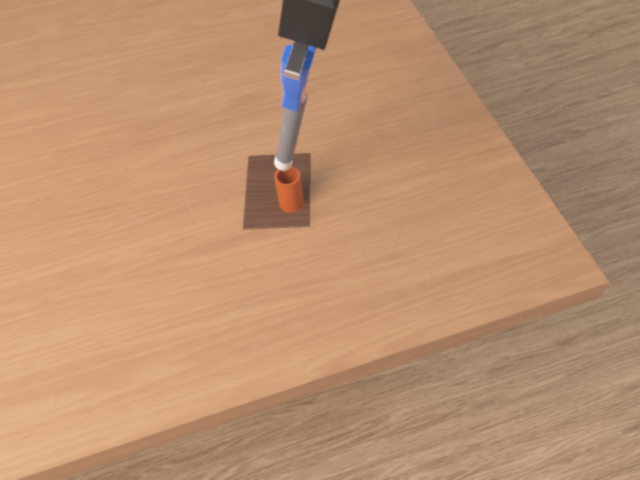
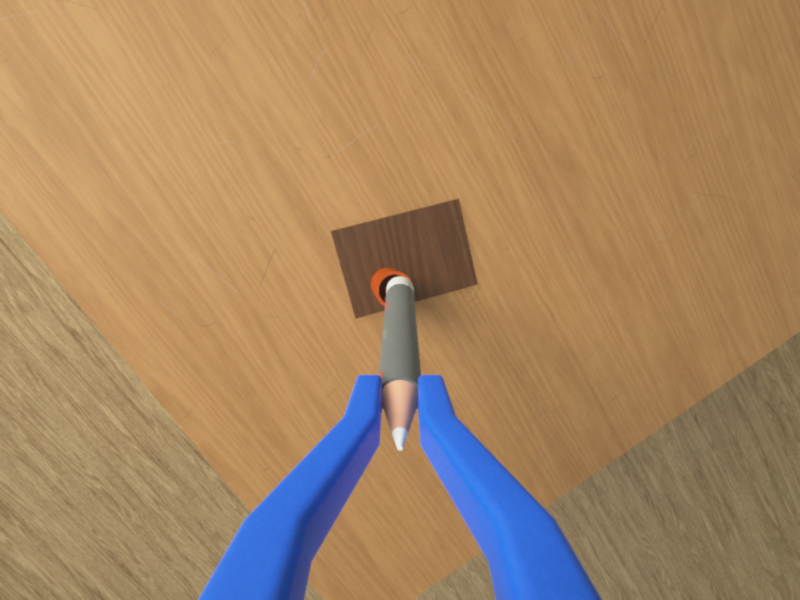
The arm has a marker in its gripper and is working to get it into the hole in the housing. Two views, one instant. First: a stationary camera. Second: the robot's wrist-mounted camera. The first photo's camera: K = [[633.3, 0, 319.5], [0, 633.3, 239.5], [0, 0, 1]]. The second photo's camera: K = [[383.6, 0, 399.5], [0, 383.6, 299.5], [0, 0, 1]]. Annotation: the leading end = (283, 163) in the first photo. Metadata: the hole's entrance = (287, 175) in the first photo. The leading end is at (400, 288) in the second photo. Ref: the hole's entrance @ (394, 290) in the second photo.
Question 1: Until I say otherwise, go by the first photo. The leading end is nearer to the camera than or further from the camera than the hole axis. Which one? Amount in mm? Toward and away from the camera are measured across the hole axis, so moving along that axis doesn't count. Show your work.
Leading end at (283, 163), hole at (287, 175)
Gap along the axis ≈ 15.0 mm
Pushed straight in, it lands at (284, 174)
Its miss has a component of 1.8 px further from the camera
Scale that way ≈ 0.81 px/mm
Offset = 1.8 / 0.81 = 2.2 mm
Answer: further, 2.2 mm
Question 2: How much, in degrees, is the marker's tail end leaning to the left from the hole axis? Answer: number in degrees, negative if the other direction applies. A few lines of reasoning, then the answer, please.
Leading end at (283, 163)
50 mm back along its center line: (289, 133)
If it were straight, that would be at (276, 123)
The difference has a component of 11.2 px to the right
At about 1.19 px/mm, that's 11.2 / 1.19 = 9.4 mm
Its tail end leans asin(9.4 / 50) = 11° that way, so its leading end points to the left
Answer: -11
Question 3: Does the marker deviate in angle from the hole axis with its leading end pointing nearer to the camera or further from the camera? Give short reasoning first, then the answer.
Leading end at (283, 163)
50 mm back along its center line: (289, 133)
If it were straight, that would be at (276, 123)
The difference has a component of 9.6 px nearer to the camera
At about 0.85 px/mm, that's 9.6 / 0.85 = 11.3 mm
Its tail end leans asin(11.3 / 50) = 13° that way, so its leading end points further from the camera
Answer: further
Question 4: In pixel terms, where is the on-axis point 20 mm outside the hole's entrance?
(284, 161)
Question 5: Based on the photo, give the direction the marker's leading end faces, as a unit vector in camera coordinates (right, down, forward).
[-0.16, 0.40, 0.90]
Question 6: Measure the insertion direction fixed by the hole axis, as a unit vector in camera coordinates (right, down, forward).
[0.06, 0.58, 0.82]
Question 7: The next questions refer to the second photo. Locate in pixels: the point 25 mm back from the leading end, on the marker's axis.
(400, 305)
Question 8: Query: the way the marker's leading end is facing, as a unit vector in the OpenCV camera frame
[0.00, -0.39, 0.92]
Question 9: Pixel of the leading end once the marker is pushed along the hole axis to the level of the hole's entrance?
(396, 285)
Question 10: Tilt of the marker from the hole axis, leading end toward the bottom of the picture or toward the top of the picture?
up
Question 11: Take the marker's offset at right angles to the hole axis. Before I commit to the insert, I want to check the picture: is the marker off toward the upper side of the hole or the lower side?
It's off toward the upper side in the picture.
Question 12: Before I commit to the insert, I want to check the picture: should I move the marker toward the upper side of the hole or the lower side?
Move it toward the lower side in the picture.
